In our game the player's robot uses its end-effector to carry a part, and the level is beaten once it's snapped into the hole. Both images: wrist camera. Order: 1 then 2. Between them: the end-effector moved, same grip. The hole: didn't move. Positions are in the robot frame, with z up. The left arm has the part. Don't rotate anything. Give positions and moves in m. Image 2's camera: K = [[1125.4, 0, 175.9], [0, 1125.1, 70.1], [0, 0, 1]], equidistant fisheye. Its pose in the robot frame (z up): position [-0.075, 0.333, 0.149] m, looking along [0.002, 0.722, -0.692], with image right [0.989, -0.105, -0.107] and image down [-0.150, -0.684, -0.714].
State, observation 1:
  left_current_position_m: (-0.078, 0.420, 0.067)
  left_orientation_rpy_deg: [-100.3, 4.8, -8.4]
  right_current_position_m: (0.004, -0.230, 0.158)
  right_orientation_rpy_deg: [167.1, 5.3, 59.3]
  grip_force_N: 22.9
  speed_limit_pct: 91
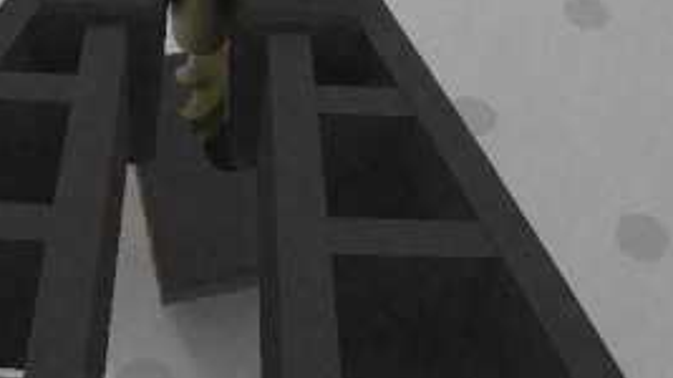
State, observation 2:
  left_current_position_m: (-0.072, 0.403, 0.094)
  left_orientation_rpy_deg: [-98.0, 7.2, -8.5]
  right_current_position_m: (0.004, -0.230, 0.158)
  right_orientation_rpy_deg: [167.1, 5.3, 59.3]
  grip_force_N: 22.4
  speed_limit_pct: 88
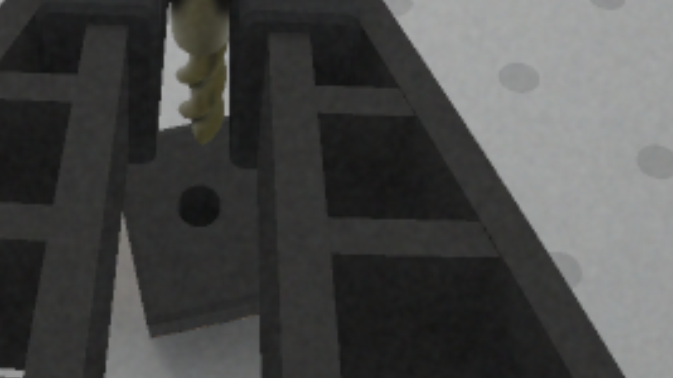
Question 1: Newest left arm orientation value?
[-98.0, 7.2, -8.5]
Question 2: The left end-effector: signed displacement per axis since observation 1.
(0.006, -0.017, 0.027)
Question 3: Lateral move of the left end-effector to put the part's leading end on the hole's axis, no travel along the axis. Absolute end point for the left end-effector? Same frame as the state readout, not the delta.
(-0.072, 0.402, 0.094)
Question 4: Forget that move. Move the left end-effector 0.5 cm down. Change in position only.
(0.000, 0.000, -0.005)
